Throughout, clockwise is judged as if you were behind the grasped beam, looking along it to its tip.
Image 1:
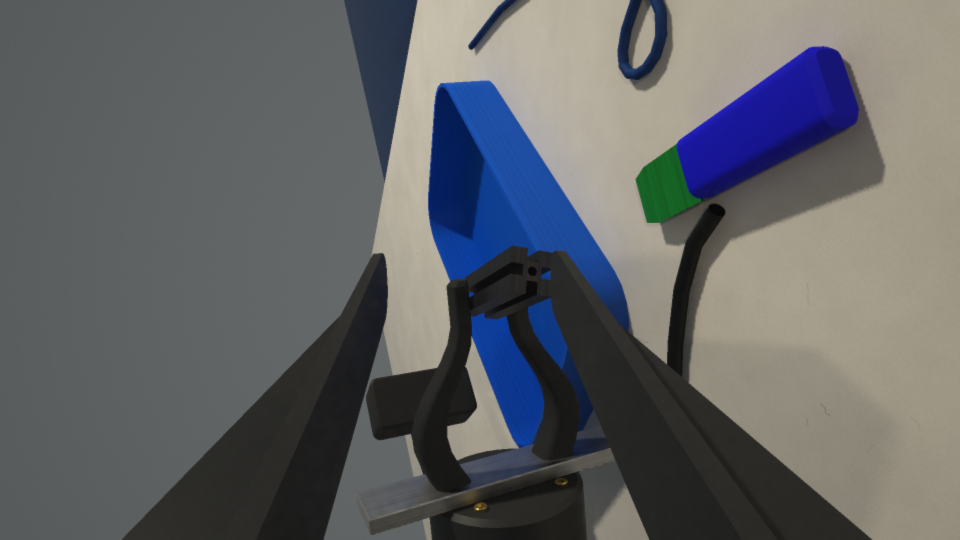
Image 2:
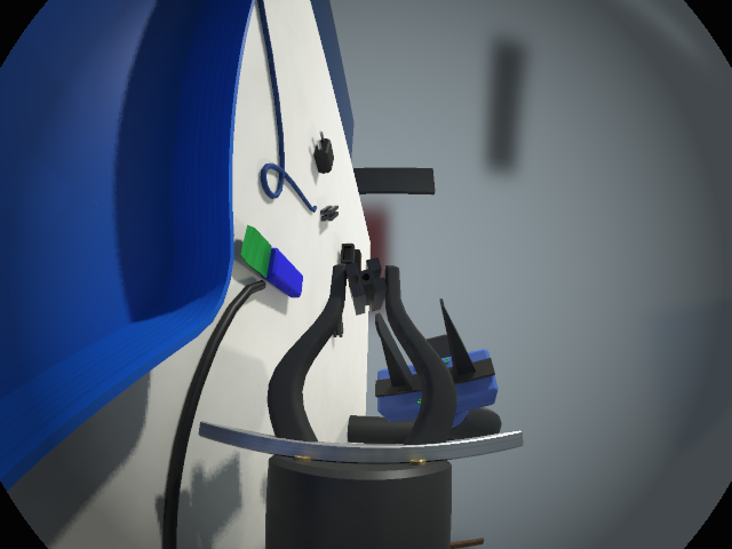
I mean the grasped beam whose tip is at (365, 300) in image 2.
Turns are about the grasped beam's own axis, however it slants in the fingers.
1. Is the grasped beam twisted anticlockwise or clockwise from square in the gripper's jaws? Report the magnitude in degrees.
anticlockwise, 16°

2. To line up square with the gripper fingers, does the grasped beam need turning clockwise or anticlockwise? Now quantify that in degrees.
clockwise, 16°
